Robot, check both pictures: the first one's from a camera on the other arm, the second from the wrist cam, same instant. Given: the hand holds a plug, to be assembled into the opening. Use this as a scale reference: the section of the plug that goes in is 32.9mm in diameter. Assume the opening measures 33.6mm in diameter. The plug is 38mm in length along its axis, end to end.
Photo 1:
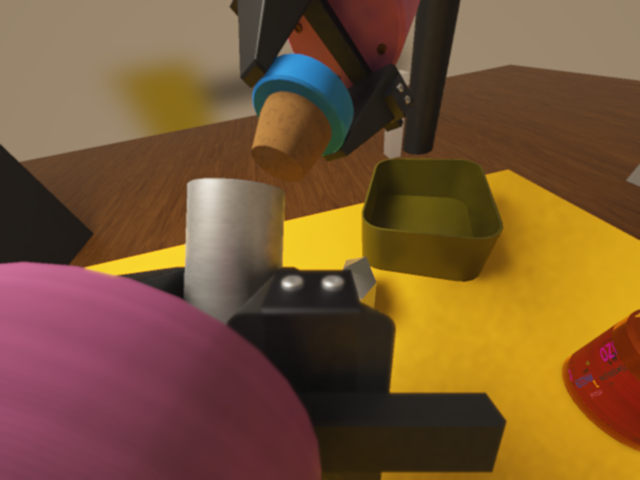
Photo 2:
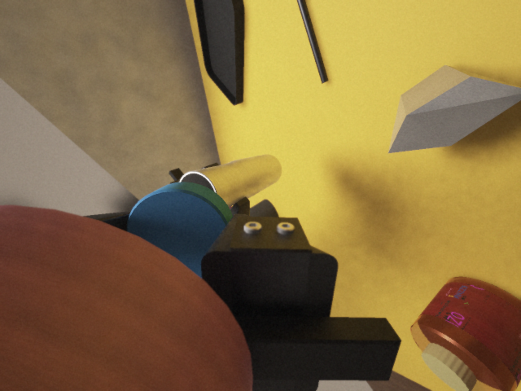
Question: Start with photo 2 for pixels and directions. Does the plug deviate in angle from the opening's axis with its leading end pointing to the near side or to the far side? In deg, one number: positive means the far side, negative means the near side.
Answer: +22
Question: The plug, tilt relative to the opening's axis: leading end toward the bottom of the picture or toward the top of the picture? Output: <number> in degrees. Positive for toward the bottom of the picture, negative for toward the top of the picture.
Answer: -11
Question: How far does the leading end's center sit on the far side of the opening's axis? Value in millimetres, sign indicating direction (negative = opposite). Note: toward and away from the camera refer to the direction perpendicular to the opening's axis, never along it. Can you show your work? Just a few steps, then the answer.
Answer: Photo 2: leading end at (202, 208), opening at (196, 196)
Photo 1: leading end at (278, 165), opening at (239, 189)
Let g be the gap along the axis, d the offset away from photo 2's camera, and s the offset downward in photo 2
s ≈ 9.0 mm
In photo 2 it looks -0.6 mm out along the axis: 0.72 g + 0.7 d - 0.03 s = -0.6
In photo 1 it looks 11.8 mm out along the axis: 0.99 g + 0.13 d + 0.11 s = 11.8
Solving: g = 12.7 mm, d = -13.5 mm
Answer: -13.5
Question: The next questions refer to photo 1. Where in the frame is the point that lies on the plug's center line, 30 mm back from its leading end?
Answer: (302, 114)
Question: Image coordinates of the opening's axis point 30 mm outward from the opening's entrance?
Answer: (242, 114)
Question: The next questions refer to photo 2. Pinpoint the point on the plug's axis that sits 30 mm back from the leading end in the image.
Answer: (185, 231)
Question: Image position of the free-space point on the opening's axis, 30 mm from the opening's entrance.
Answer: (160, 210)
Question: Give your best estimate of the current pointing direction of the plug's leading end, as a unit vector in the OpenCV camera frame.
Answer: [-0.01, -0.28, 0.96]
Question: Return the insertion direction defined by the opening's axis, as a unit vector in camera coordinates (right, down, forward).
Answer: [0.41, -0.25, 0.88]
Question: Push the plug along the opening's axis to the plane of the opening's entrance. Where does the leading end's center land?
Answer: (215, 202)
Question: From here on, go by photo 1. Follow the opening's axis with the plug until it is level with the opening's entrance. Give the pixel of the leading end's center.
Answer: (277, 194)
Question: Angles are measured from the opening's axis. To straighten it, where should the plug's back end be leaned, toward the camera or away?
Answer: It should be leaned toward the camera.
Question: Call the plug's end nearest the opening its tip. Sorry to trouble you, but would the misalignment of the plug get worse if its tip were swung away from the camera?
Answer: No
